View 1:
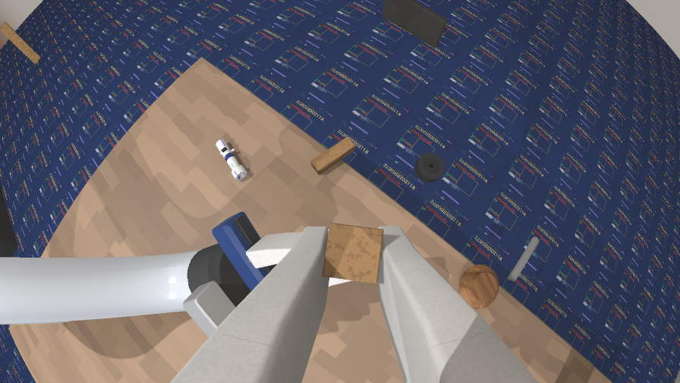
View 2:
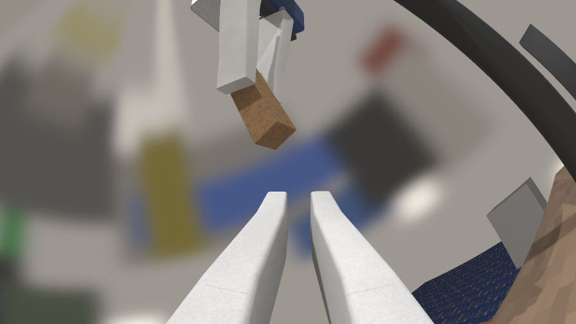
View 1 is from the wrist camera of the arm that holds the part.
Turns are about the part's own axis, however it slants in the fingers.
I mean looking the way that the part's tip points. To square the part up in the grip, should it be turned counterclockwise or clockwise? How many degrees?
8° counterclockwise
